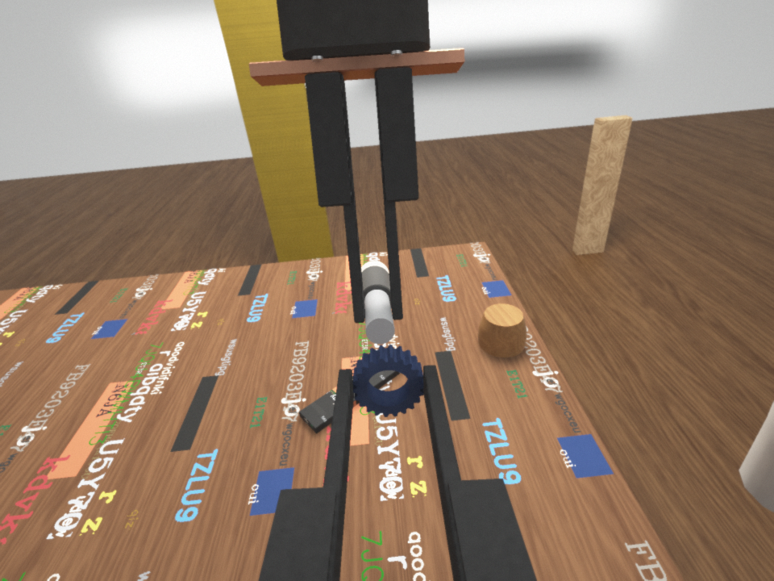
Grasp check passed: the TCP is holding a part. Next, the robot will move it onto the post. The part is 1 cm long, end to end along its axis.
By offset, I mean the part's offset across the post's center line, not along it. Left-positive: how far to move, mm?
1.2 mm

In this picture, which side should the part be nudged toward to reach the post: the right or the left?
It should be nudged toward the left.

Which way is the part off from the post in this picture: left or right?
right

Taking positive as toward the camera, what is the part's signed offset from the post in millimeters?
-7.9 mm
